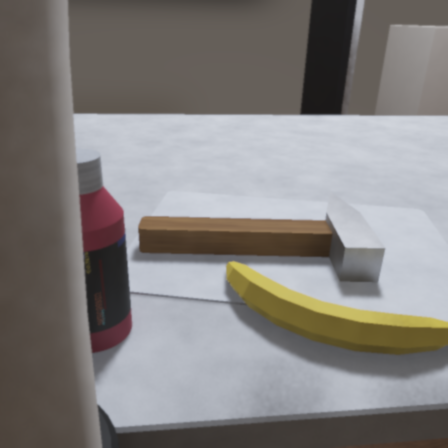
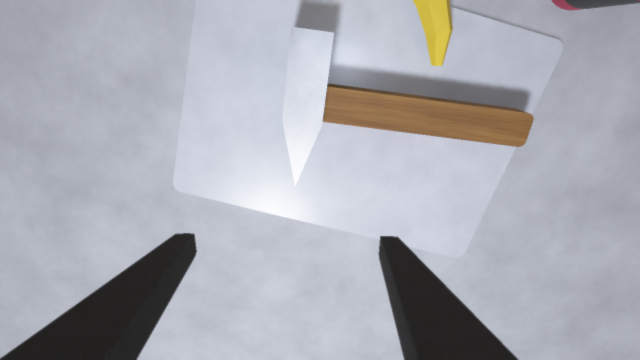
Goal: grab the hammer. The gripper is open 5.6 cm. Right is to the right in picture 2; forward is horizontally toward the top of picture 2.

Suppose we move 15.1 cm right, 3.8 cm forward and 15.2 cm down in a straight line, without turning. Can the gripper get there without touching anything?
Yes
